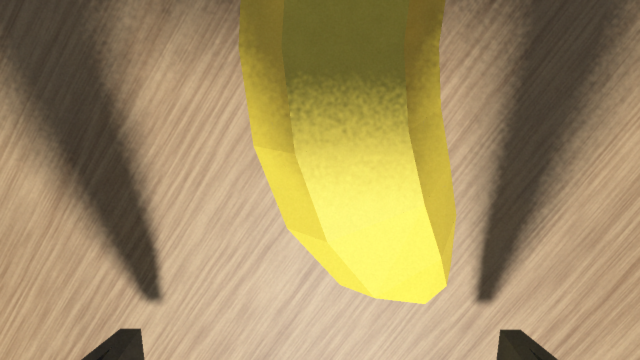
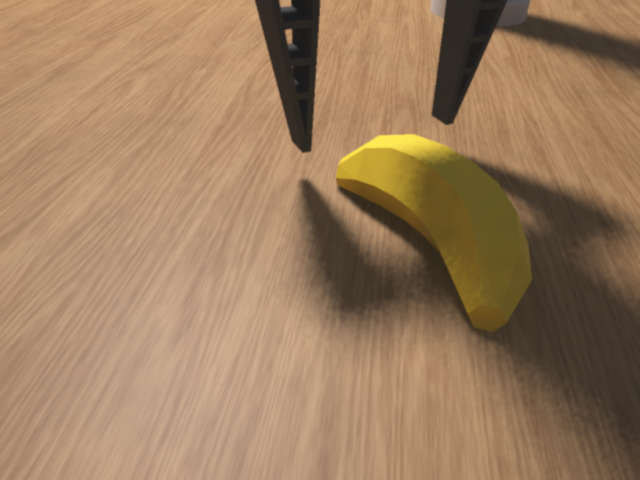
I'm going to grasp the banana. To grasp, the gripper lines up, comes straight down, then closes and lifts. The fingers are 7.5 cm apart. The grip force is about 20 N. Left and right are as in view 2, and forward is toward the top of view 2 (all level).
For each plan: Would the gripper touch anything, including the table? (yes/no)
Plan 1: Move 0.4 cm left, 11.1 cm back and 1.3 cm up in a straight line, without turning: yes
